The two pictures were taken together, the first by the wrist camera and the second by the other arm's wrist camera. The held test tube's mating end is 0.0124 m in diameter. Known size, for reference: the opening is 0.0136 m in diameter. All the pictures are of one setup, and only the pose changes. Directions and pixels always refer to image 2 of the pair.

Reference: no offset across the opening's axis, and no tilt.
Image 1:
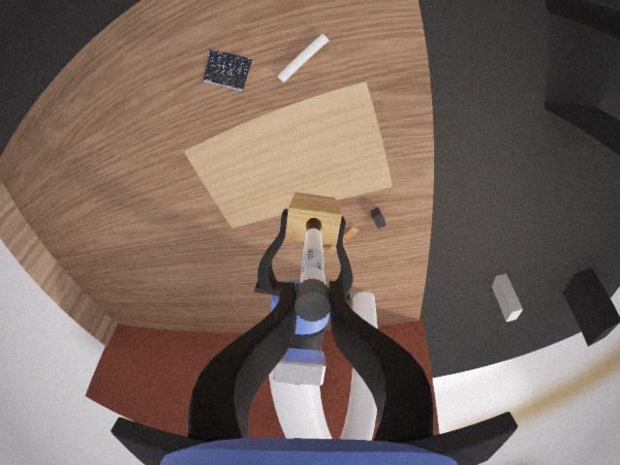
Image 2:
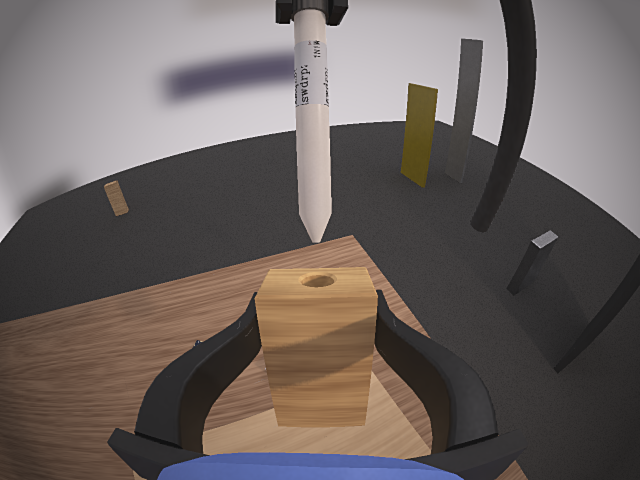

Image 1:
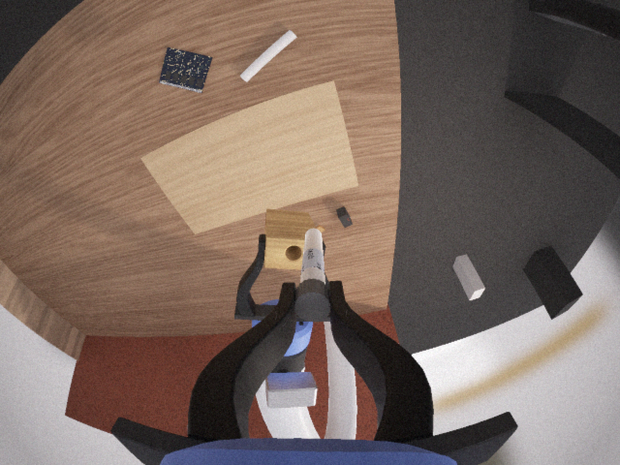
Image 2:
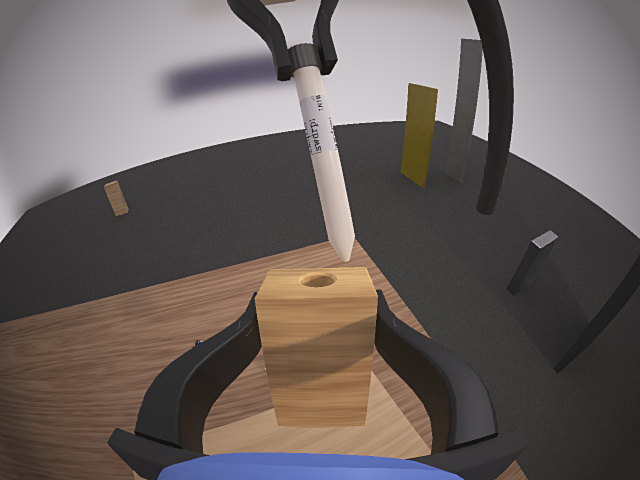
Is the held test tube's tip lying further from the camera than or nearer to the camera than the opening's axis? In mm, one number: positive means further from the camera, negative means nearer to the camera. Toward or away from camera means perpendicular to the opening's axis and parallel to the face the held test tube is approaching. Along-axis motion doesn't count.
20.7
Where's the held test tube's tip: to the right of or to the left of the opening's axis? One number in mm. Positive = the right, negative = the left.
12.8
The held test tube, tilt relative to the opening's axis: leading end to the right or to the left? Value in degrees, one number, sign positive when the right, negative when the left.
10
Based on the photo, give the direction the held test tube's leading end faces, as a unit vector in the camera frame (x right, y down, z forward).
[0.21, 0.95, 0.22]
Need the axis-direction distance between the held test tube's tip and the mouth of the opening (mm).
0.4 mm
